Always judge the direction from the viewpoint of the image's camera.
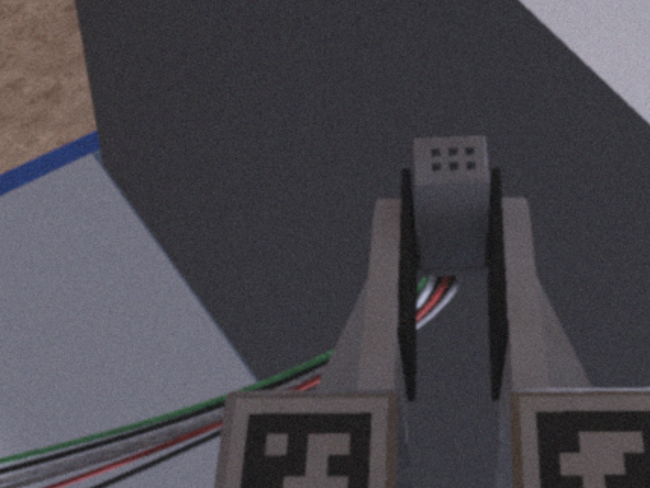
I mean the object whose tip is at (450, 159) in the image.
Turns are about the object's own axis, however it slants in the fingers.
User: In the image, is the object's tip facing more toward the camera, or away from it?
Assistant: Toward
